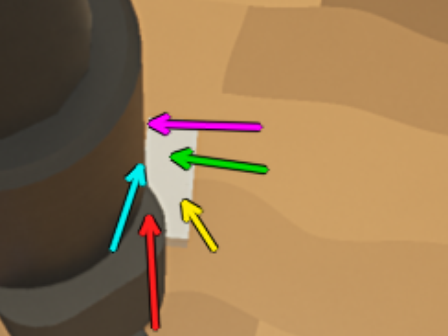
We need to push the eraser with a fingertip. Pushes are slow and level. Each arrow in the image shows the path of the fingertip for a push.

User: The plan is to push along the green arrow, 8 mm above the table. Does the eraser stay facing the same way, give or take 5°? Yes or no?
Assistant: No
